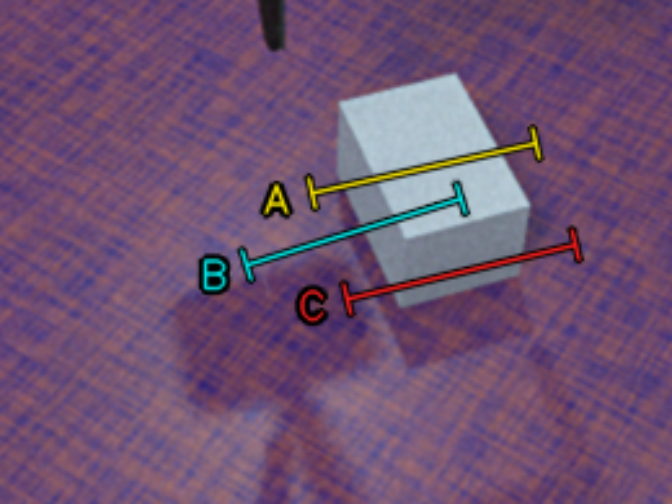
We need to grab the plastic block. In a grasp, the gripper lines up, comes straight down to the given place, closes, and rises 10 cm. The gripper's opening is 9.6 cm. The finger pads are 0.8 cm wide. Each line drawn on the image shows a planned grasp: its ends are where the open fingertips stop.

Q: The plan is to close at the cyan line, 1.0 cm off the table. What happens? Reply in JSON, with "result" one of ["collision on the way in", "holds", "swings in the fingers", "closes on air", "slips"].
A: {"result": "collision on the way in"}
